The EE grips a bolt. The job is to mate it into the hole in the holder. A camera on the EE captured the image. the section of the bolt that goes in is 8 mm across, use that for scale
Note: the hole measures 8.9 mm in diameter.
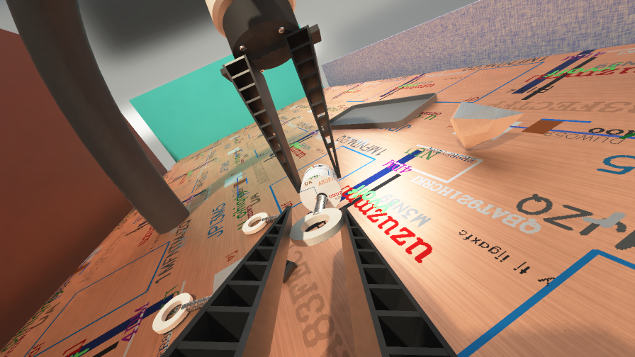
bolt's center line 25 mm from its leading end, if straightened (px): [322, 213]
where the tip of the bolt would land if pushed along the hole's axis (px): [322, 198]
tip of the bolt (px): [322, 198]
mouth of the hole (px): [322, 198]
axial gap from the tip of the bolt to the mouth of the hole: 0.5 mm
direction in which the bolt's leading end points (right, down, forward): [0.10, -0.30, 0.95]
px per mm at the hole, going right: 1.2
